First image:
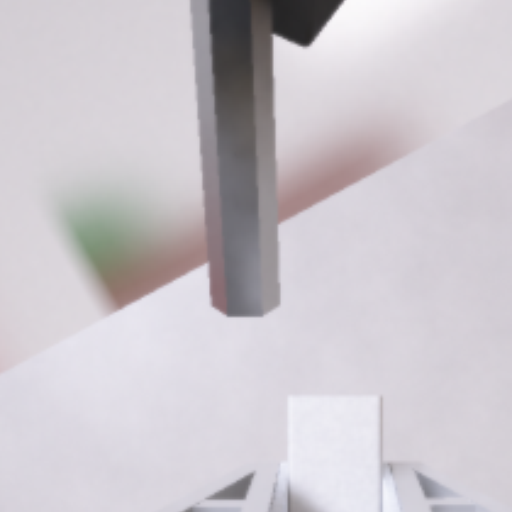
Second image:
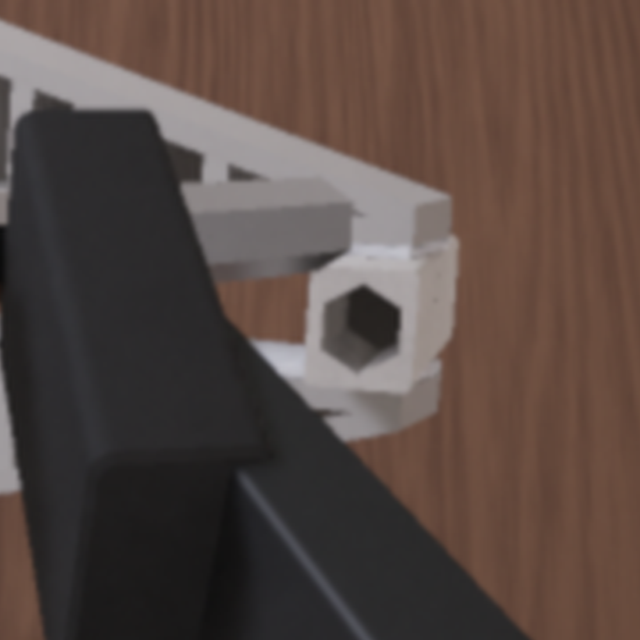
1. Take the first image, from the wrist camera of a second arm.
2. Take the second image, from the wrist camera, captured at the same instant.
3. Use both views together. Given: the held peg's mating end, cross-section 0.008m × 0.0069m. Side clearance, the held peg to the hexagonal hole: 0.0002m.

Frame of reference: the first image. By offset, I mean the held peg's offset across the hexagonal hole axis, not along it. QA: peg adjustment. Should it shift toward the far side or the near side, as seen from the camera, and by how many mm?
Far side, 2 mm
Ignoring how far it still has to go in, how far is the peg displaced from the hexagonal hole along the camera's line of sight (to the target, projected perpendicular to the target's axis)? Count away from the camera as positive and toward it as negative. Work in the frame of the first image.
-2 mm
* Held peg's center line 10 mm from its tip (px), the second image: (242, 230)
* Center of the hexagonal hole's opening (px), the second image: (361, 329)
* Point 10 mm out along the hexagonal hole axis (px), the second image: (342, 346)
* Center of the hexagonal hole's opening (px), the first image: (334, 397)
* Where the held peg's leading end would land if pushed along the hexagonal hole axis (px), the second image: (341, 213)
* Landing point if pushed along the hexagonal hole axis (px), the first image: (246, 396)
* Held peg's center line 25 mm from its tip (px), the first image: (234, 77)
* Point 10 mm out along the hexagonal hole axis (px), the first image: (334, 314)
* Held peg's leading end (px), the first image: (245, 305)
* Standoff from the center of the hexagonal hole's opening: 11 mm
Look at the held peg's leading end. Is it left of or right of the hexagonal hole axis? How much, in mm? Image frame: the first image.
Left, 10 mm
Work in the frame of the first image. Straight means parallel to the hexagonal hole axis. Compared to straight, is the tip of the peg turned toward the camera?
No
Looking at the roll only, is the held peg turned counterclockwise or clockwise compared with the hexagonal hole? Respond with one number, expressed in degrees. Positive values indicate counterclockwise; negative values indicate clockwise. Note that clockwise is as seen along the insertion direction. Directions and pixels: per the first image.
2.9
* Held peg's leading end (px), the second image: (320, 224)
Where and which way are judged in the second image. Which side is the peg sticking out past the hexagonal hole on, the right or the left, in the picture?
left
